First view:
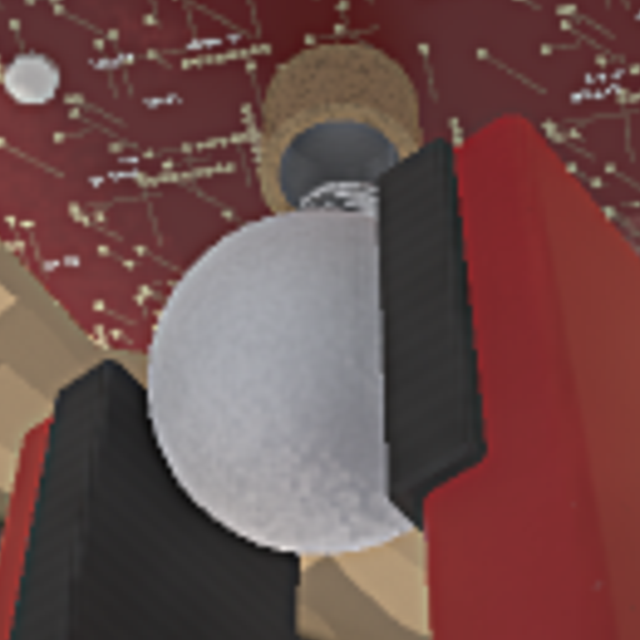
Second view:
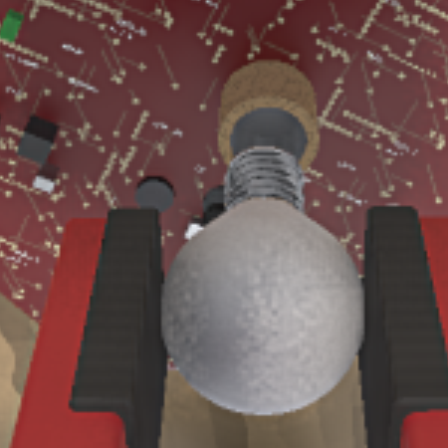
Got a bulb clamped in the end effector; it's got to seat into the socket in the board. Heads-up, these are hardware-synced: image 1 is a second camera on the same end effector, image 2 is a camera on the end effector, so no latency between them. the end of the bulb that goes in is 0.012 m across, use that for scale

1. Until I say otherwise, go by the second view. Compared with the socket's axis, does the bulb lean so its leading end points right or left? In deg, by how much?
Right, 0.6°

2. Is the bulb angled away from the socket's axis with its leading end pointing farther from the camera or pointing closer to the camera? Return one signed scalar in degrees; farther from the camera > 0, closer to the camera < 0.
-9.4

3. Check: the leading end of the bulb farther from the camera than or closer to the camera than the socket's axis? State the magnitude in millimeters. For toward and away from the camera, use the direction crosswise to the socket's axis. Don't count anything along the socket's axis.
Closer, 0.7 mm

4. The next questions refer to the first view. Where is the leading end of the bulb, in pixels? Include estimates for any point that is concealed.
(351, 236)

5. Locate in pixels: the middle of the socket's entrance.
(341, 174)

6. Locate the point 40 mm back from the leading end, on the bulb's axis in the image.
(303, 462)

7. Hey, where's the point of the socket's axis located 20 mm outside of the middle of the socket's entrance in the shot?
(340, 288)

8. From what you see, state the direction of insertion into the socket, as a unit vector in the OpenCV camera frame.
[0.02, -0.56, 0.83]

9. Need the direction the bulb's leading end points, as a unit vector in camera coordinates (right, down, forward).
[0.12, -0.45, 0.89]

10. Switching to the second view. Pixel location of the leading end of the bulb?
(264, 173)

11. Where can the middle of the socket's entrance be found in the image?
(268, 141)

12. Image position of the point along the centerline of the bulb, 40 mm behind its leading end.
(262, 383)

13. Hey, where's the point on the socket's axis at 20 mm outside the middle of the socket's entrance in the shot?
(269, 210)

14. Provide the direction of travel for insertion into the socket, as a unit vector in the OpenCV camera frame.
[0.02, -0.58, 0.82]

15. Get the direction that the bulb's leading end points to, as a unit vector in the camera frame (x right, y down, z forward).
[0.02, -0.70, 0.71]

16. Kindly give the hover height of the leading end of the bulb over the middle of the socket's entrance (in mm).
11.2 mm

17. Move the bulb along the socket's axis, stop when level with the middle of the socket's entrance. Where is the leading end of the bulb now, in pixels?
(264, 137)

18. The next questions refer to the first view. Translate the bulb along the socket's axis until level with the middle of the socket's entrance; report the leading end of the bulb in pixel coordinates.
(350, 175)
